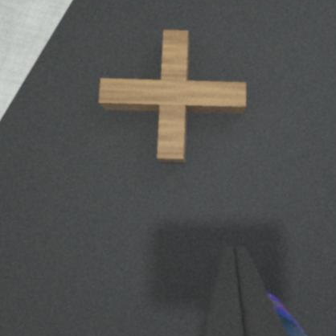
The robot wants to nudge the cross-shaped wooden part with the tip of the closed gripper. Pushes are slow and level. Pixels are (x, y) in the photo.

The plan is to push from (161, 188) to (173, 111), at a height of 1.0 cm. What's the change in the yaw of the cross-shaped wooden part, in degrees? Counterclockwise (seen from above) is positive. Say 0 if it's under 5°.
0

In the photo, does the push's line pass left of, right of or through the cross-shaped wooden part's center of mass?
Through it

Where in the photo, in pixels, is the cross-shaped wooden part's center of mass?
(174, 96)

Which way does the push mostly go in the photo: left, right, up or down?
up
